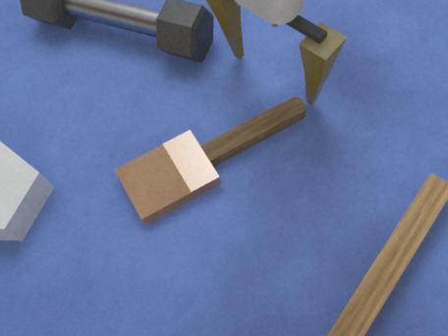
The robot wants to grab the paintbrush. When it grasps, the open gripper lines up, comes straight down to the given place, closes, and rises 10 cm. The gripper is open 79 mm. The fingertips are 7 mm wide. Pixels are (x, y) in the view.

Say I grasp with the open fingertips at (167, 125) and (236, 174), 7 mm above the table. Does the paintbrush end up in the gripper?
Yes.
